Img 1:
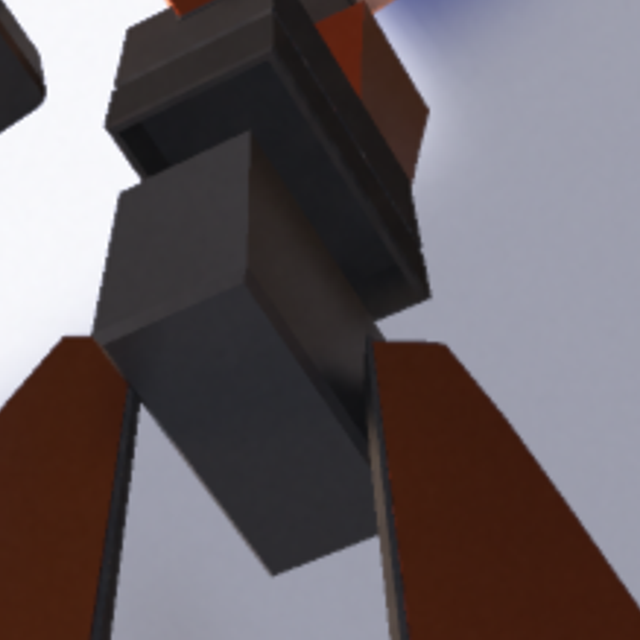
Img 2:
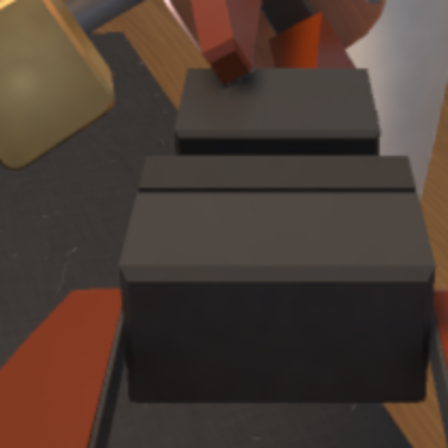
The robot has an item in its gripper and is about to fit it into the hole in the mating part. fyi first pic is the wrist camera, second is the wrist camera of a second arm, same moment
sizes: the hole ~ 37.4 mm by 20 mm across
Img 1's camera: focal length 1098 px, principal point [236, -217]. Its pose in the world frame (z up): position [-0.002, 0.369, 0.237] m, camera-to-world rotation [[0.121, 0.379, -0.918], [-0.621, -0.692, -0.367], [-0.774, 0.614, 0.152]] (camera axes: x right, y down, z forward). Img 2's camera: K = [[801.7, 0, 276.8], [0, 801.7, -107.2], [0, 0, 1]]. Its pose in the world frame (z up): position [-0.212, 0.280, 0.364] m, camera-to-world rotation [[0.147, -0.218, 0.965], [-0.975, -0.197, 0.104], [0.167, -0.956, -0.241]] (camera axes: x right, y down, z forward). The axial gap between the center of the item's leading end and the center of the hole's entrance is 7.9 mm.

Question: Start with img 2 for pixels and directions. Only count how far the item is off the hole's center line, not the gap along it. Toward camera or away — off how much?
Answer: 1.4 mm toward the camera.
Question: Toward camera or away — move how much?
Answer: 1.4 mm away from the camera.
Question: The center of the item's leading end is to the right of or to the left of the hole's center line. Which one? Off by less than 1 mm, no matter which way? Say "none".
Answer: none
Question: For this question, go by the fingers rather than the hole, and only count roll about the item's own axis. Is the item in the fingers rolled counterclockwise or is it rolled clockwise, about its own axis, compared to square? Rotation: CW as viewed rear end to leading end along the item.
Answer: counterclockwise
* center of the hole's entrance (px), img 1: [271, 216]
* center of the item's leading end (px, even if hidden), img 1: [260, 269]
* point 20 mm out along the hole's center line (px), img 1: [271, 350]
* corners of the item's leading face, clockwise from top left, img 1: [130, 189], [247, 134], [384, 345], [272, 393]
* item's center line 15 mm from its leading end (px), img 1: [259, 378]
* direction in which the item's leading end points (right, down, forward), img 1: [0.02, -0.30, 0.95]
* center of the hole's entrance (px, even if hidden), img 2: [277, 215]
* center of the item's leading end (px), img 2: [277, 175]
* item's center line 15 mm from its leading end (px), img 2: [277, 123]
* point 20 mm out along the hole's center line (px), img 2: [277, 139]
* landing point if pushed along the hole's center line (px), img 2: [277, 208]
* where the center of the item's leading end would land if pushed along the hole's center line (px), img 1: [260, 221]
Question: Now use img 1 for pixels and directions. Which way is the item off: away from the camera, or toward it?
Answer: away
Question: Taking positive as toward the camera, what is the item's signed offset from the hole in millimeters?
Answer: -0.7 mm
